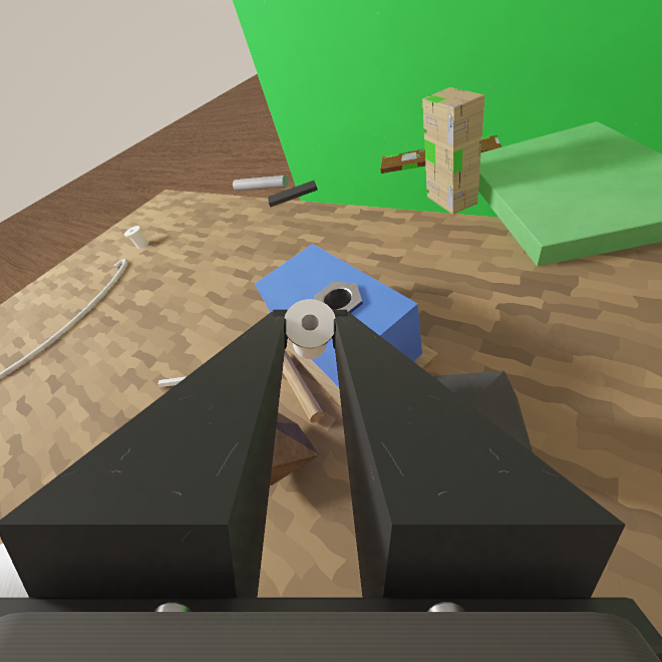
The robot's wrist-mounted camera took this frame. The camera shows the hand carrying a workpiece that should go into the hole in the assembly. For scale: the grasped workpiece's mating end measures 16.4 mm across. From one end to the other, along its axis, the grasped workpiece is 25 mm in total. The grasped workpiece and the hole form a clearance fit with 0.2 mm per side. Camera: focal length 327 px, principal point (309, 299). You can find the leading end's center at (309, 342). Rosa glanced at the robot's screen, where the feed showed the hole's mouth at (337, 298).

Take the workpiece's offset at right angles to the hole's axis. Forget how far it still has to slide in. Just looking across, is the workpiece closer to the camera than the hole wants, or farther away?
closer
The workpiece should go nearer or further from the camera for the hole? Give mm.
Further, 36.5 mm.
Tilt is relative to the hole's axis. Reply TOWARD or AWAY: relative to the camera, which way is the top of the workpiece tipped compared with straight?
TOWARD
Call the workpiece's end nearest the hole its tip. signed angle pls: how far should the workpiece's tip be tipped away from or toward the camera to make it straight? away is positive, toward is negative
-21°
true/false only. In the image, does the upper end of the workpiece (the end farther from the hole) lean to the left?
false
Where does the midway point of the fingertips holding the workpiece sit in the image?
(309, 321)
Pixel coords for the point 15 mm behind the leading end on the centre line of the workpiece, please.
(309, 331)
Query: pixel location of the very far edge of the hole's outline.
(333, 289)
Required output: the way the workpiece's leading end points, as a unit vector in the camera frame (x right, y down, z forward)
[0.00, 0.47, 0.88]
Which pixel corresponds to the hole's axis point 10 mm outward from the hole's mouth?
(333, 286)
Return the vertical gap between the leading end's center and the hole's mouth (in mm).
13.4
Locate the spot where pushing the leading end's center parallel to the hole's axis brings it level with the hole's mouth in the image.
(317, 358)
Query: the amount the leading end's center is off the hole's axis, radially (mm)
42.8
